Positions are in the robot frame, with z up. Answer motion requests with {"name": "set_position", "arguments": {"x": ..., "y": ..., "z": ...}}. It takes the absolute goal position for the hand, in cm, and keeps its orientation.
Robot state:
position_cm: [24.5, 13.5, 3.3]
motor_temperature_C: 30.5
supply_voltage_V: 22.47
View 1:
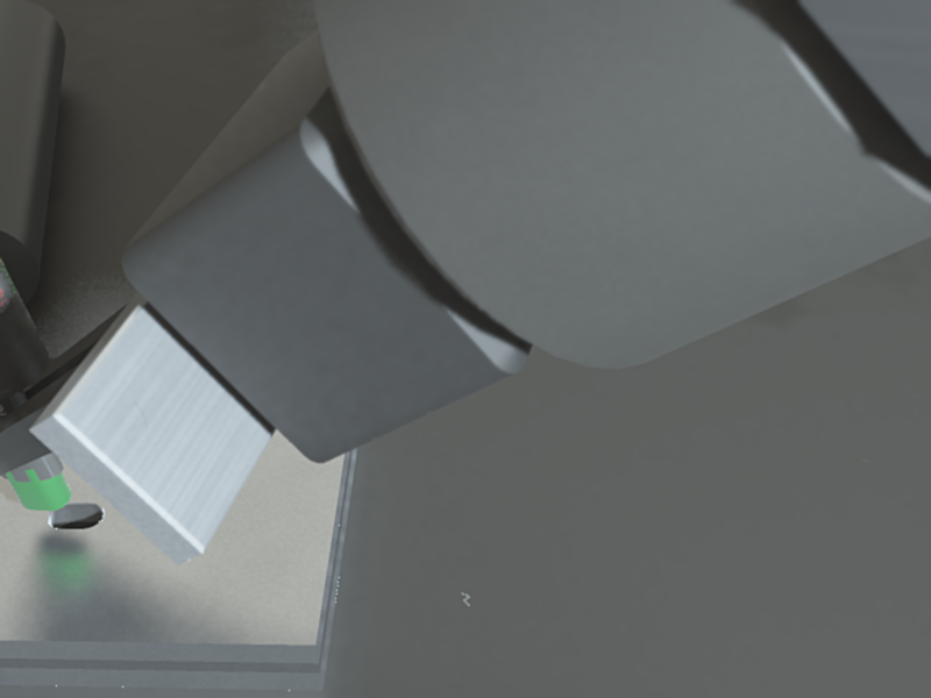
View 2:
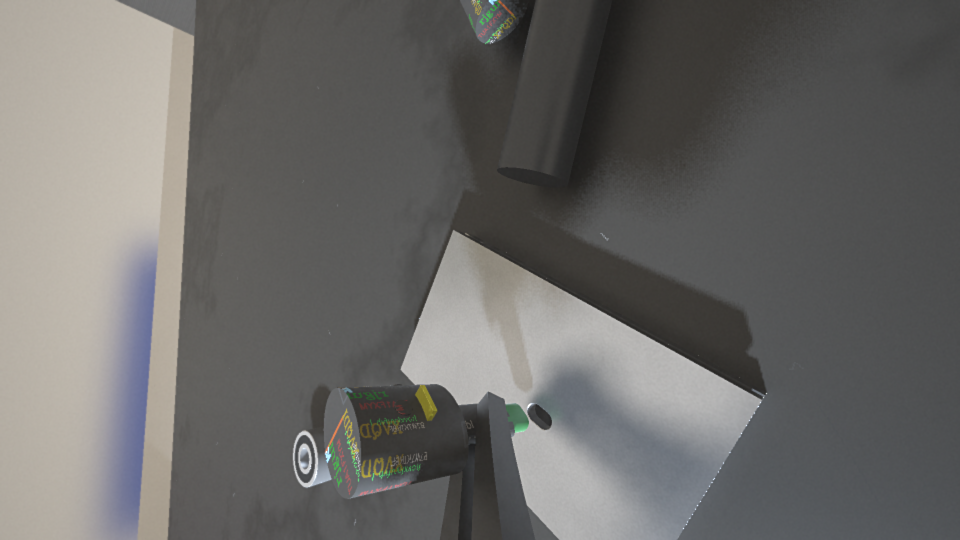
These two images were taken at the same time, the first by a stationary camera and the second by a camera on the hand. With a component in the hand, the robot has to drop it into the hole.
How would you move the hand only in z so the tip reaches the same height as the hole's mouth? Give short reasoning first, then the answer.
Now at [24.5, 13.5, 3.3]
Move by [0.0, 0.0, -0.6]
x: 24.5 + 0.0 = 24.5
y: 13.5 + 0.0 = 13.5
z: 3.3 - 0.6 = 2.7
Answer: {"name": "set_position", "arguments": {"x": 24.5, "y": 13.5, "z": 2.7}}
